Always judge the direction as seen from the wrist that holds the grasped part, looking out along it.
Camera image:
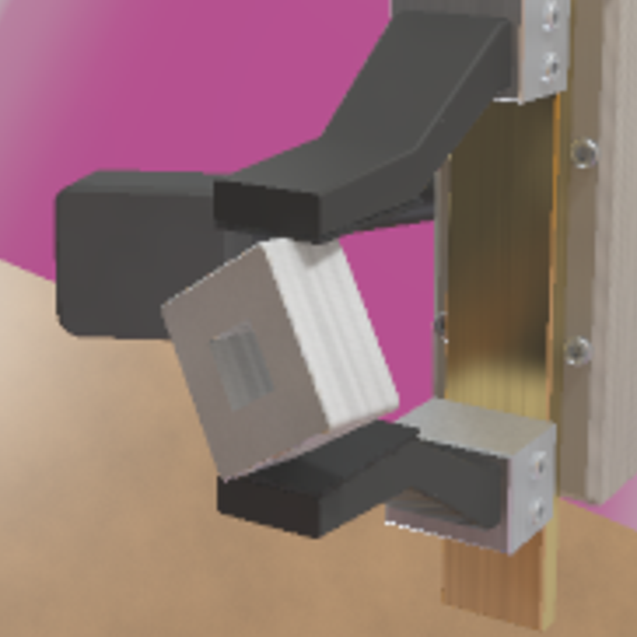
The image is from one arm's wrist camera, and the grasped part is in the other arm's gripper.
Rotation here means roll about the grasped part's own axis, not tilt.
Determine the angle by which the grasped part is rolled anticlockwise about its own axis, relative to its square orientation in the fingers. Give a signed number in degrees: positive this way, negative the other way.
-32
